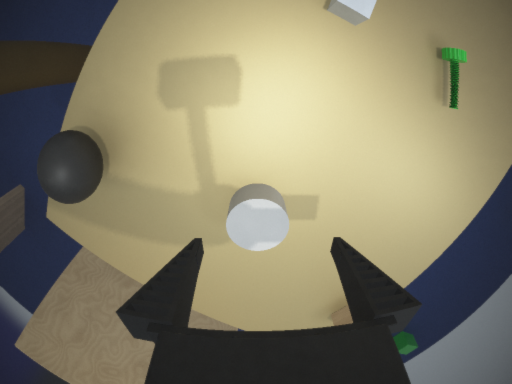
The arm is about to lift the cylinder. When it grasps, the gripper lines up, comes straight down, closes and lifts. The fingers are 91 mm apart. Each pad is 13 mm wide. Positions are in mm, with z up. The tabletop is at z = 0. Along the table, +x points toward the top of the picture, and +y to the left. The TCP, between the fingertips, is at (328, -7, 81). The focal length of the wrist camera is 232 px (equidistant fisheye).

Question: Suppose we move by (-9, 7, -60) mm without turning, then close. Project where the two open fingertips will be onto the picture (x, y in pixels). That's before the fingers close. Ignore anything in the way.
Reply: (208, 212) and (305, 212)

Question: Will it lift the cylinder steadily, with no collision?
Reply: Yes

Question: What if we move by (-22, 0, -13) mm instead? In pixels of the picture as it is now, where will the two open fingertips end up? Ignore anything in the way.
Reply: (209, 256) and (322, 255)

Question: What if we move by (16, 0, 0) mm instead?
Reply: (199, 226) and (335, 225)

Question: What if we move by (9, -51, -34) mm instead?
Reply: (273, 209) and (376, 208)

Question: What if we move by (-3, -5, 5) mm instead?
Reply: (209, 252) and (339, 251)

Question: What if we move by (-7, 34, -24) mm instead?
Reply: (169, 232) and (280, 234)

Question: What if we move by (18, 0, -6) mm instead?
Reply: (201, 219) and (333, 218)

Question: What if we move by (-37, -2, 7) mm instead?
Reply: (210, 287) and (327, 285)

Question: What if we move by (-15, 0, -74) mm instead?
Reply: (218, 209) and (308, 209)
